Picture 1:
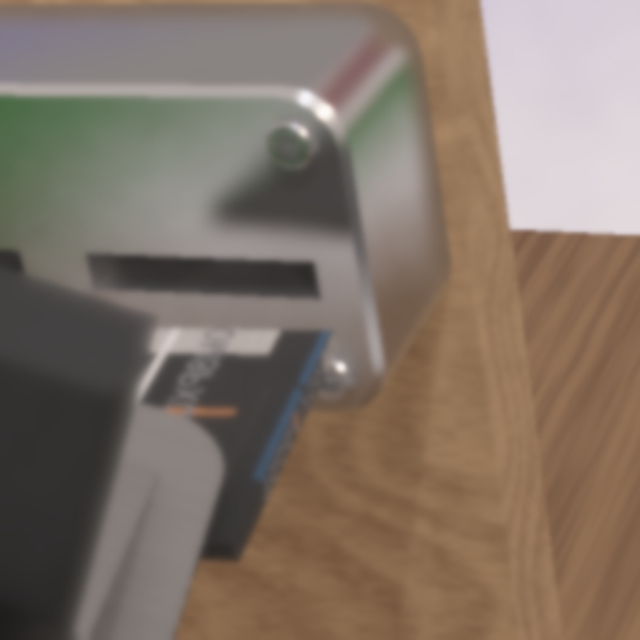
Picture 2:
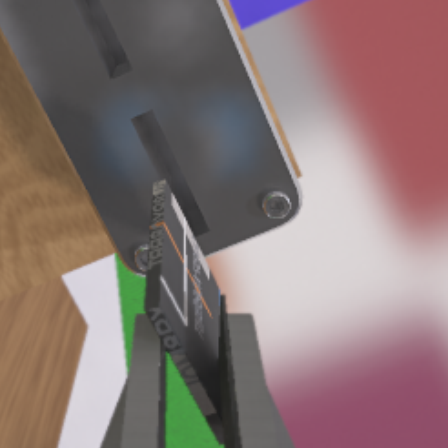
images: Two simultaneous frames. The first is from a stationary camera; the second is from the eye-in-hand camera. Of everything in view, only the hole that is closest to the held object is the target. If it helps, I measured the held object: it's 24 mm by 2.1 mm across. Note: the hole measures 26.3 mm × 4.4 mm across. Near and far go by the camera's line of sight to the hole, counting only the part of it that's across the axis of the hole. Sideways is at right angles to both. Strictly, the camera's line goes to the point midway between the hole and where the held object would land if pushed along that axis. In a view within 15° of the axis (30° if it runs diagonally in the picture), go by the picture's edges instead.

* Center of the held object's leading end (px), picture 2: (188, 238)
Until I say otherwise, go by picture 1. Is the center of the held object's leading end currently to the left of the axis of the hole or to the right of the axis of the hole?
Right
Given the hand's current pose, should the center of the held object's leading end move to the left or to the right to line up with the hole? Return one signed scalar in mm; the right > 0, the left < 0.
-5.2
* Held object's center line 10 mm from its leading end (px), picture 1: (185, 396)
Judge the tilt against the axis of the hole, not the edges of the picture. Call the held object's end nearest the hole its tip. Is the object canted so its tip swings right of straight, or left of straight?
Left
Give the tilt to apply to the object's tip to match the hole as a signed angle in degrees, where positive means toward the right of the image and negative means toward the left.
+6°
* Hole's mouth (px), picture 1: (201, 275)
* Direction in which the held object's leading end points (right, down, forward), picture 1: [0.21, -0.42, 0.88]
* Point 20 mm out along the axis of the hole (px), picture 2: (171, 223)
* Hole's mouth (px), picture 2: (171, 176)
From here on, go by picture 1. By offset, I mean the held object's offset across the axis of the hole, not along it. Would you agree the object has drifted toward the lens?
Yes
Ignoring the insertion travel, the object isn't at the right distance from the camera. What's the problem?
It's too close to the camera.
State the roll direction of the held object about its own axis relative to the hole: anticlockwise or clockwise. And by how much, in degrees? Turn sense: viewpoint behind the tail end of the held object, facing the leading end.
1° clockwise
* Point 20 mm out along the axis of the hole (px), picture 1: (115, 376)
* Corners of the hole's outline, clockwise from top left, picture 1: (85, 252), (315, 261), (321, 299), (93, 289)
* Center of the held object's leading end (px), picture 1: (218, 337)
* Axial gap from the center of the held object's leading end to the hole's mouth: 11.9 mm
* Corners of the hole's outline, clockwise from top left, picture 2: (130, 119), (152, 109), (210, 231), (189, 239)
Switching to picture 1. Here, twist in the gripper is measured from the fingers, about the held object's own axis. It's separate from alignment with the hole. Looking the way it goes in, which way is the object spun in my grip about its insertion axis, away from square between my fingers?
Counterclockwise
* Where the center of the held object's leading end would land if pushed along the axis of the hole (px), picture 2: (186, 209)
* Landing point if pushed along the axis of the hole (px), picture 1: (264, 278)
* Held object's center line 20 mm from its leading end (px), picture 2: (189, 315)
